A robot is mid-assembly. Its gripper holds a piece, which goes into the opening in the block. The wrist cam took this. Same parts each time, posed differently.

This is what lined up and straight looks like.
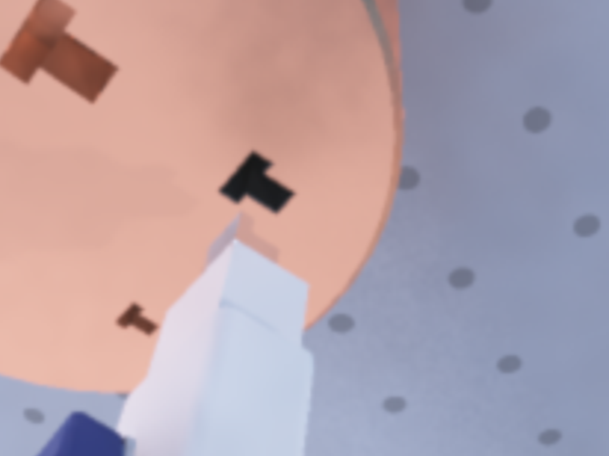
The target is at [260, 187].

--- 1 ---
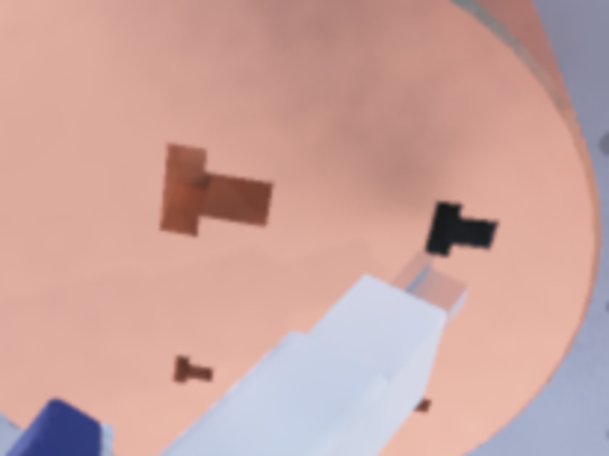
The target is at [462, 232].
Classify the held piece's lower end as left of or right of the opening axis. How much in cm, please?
Left, 0.29 cm

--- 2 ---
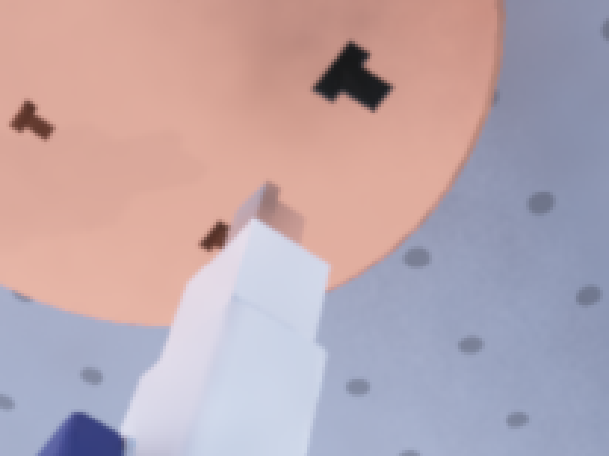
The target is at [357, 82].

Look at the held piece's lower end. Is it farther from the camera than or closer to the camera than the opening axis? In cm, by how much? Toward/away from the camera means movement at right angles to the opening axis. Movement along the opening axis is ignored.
Farther, 1.02 cm

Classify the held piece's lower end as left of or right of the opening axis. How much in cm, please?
Left, 0.77 cm

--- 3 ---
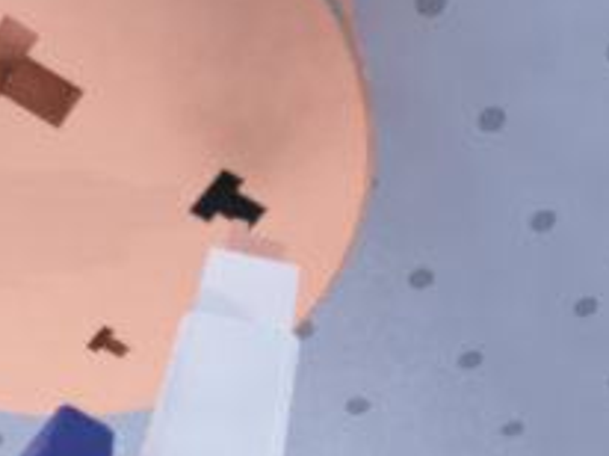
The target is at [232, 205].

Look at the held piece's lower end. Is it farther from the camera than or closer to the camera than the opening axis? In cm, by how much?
Closer, 0.07 cm

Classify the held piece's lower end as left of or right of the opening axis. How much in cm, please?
Right, 0.30 cm

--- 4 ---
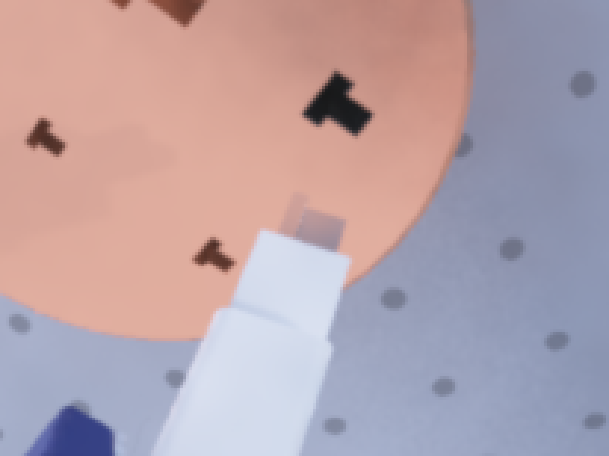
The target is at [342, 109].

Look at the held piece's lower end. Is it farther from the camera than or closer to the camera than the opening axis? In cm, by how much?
Farther, 0.36 cm

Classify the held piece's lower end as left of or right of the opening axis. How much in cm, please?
Left, 0.15 cm

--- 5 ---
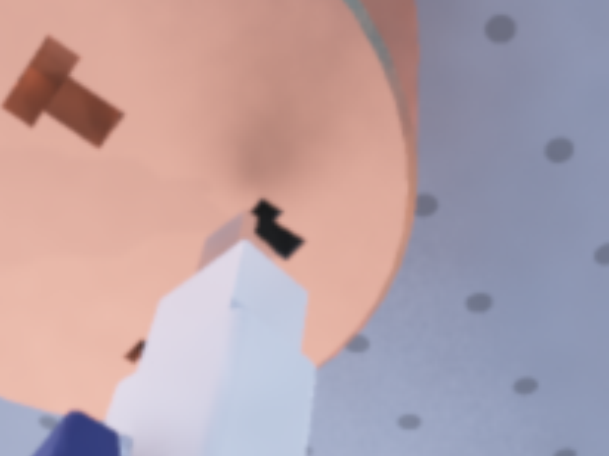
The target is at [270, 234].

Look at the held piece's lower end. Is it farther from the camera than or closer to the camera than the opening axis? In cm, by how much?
Closer, 0.36 cm

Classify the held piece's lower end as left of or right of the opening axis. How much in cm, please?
Left, 0.26 cm

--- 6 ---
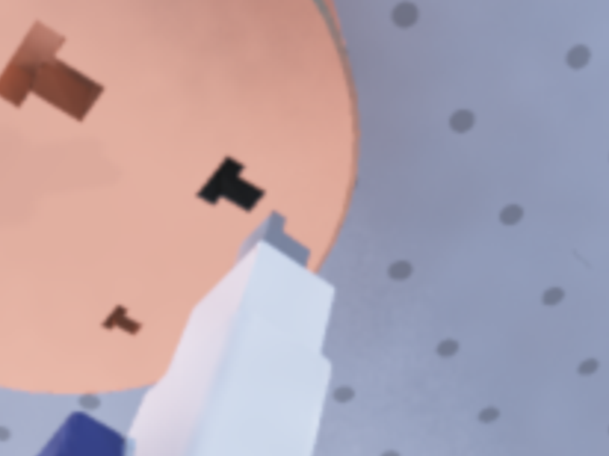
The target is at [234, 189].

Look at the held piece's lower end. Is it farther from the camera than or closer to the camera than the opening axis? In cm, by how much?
Closer, 0.76 cm

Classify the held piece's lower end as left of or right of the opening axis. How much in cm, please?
Right, 0.56 cm

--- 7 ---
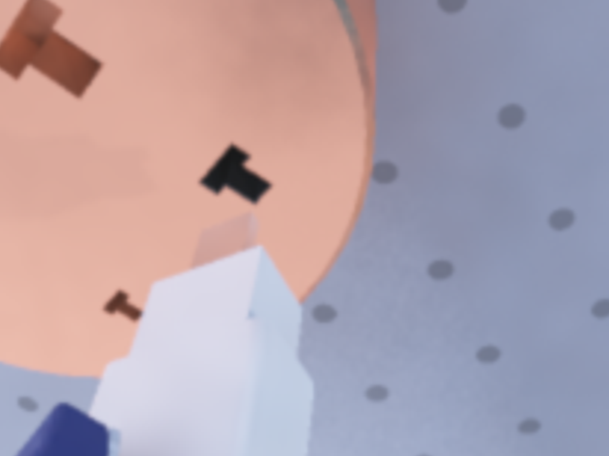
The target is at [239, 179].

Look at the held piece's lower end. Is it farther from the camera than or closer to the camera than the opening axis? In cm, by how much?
Closer, 0.28 cm

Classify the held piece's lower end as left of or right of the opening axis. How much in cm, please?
Right, 0.19 cm
